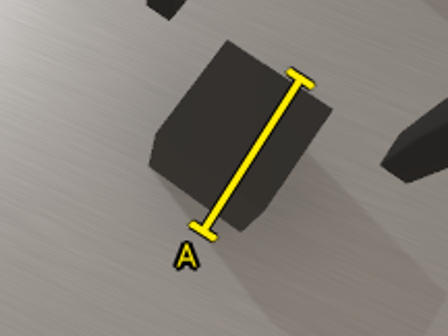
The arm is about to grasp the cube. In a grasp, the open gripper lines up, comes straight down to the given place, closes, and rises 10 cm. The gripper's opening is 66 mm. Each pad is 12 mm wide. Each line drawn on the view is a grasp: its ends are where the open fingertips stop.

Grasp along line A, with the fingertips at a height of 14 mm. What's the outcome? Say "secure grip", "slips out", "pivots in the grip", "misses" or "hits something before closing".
secure grip
